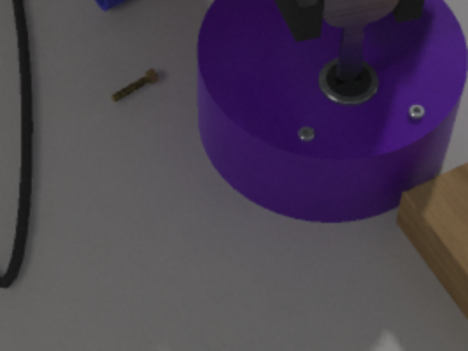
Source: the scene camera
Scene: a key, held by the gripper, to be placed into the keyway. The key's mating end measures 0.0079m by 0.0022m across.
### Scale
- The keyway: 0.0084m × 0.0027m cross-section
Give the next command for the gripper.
It's lined up and straight, so guide it straight in.

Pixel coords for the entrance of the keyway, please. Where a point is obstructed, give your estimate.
x=348, y=79

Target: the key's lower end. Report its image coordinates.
x=348, y=79

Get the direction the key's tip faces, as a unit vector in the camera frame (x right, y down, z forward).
[0.02, 0.58, 0.82]

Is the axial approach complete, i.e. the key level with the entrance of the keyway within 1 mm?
yes

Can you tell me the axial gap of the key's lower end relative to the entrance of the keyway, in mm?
0.2 mm

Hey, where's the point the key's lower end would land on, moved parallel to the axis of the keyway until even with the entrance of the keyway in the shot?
x=348, y=79
